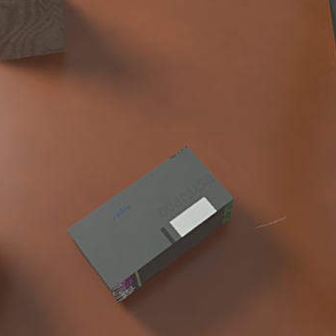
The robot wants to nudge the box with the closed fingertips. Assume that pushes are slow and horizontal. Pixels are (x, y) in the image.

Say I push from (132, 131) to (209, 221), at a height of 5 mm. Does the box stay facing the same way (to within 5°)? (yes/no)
no
